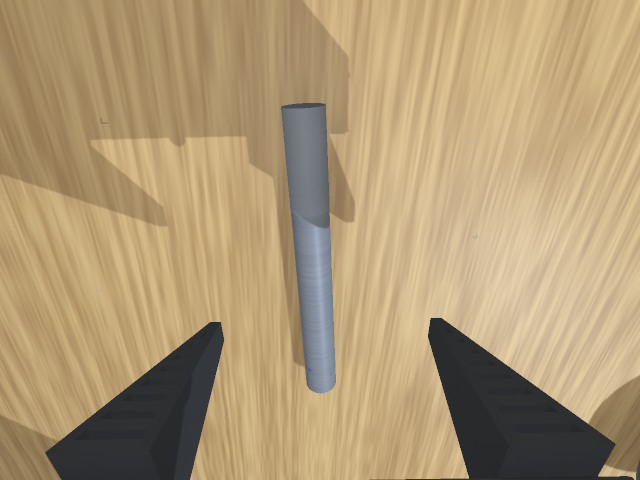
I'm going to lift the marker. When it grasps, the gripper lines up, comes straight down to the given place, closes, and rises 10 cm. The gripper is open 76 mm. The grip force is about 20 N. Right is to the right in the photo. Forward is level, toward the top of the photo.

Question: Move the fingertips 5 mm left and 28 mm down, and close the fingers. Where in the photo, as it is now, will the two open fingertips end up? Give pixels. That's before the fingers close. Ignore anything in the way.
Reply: (225, 287) and (398, 283)

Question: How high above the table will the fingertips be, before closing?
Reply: 15 mm

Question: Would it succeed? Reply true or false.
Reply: false
